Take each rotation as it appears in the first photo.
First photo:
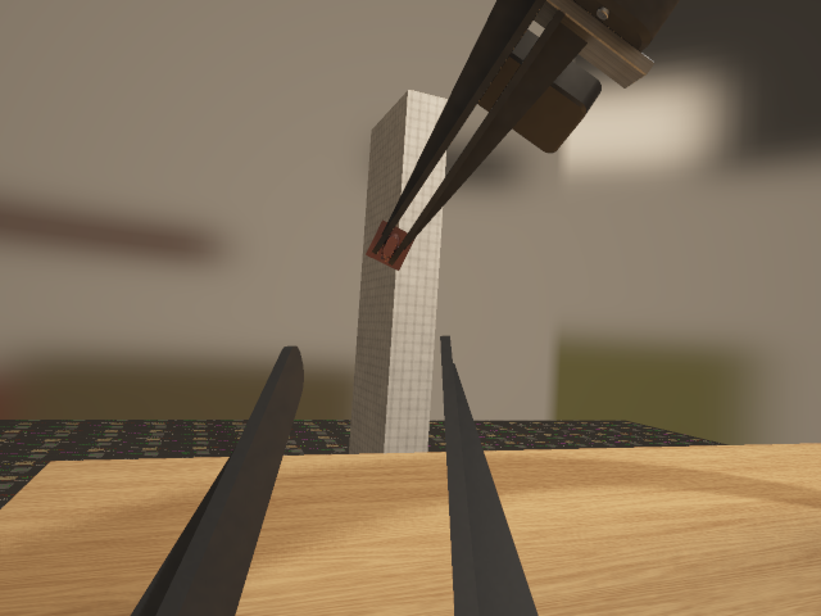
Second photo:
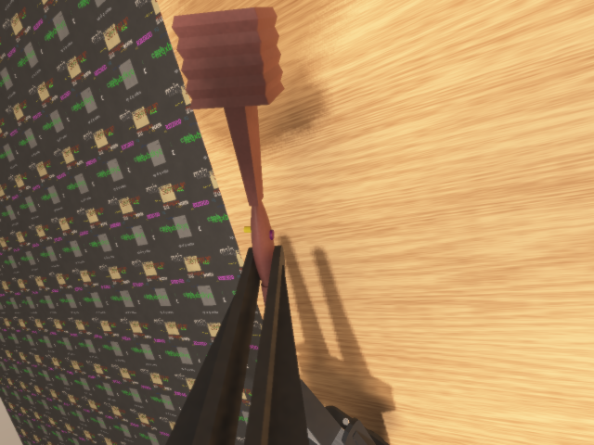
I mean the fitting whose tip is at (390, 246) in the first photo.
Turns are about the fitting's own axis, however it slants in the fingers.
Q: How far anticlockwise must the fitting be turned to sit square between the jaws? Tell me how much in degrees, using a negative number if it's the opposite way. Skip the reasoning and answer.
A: -8
